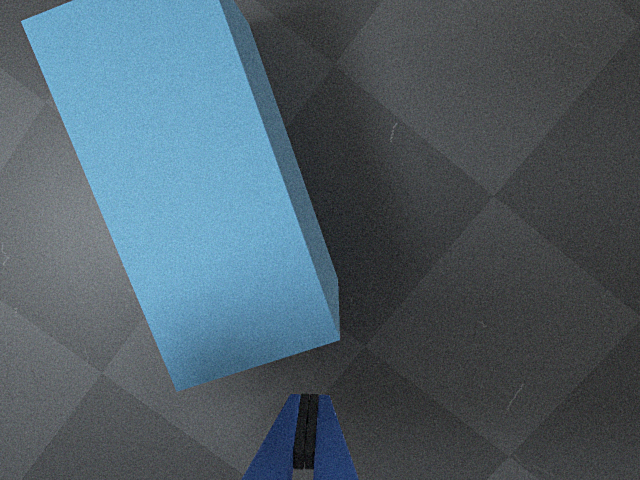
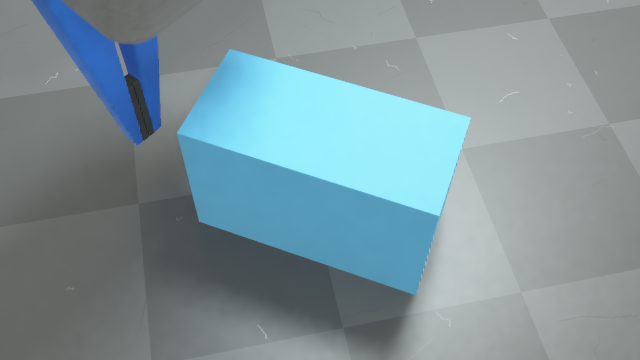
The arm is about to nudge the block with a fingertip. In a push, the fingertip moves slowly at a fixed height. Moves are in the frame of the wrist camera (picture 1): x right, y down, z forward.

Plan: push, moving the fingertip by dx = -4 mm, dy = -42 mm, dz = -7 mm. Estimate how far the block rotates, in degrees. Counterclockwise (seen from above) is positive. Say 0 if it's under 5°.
7
